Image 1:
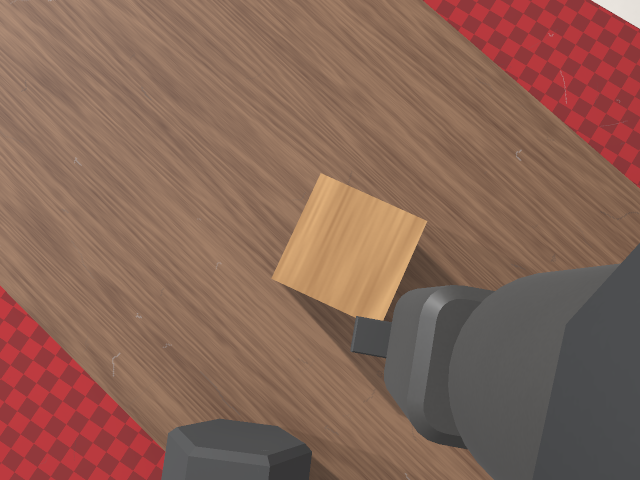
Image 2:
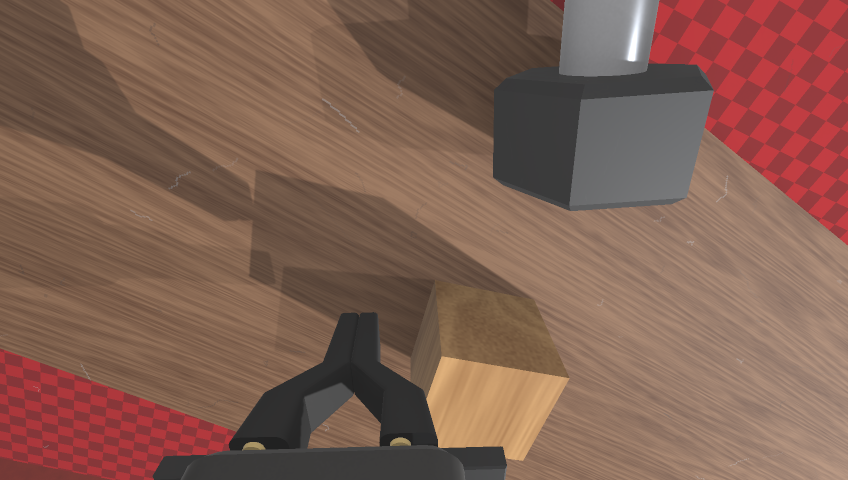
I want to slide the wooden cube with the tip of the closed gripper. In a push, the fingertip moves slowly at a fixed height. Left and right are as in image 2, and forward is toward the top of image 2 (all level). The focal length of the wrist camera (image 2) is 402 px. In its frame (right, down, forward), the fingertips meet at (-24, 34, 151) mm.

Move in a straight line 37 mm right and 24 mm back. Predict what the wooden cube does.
It slides along with almost no turn.
